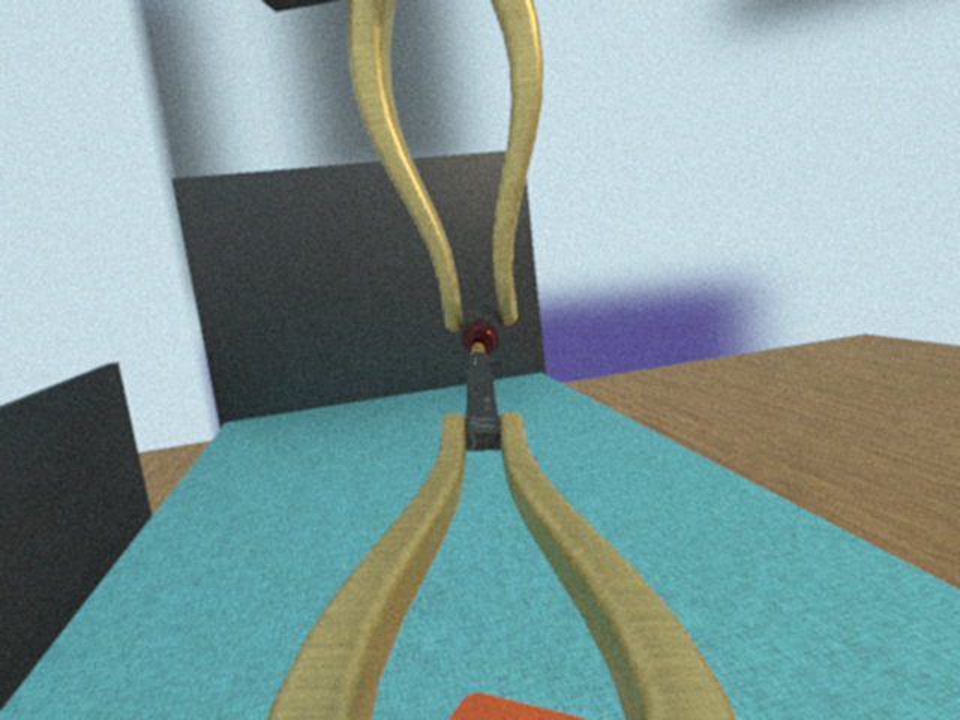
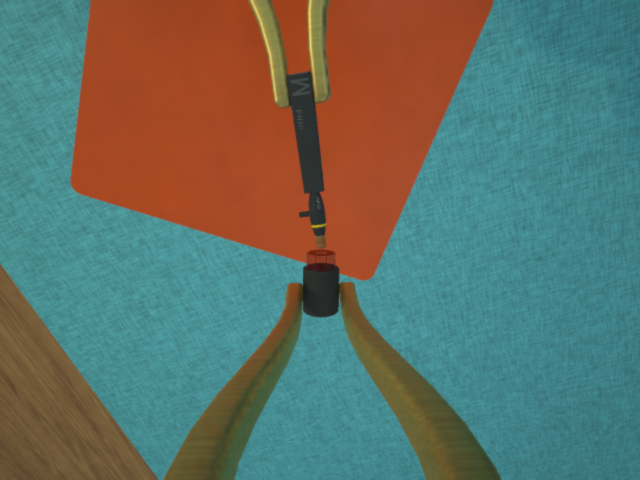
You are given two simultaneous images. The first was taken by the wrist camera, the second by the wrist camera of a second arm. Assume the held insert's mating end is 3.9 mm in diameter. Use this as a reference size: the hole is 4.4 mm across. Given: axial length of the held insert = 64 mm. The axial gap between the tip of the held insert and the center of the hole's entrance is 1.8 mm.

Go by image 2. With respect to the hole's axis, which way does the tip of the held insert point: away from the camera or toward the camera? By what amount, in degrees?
toward, 2°
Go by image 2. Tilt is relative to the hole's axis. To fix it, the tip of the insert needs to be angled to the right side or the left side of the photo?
It needs to be angled to the left side.
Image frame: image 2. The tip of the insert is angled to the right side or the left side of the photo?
It is angled to the right side.
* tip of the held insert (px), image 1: (478, 348)
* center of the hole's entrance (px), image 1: (478, 343)
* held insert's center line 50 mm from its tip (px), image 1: (481, 414)
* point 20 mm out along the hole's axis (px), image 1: (471, 364)
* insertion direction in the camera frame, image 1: [0.11, -0.36, 0.93]
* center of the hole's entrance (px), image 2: (321, 252)
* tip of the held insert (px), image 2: (321, 247)
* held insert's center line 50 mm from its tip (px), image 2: (304, 115)
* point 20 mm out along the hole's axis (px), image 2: (321, 201)
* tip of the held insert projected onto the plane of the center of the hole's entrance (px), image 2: (321, 252)
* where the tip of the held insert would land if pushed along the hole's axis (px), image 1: (478, 346)
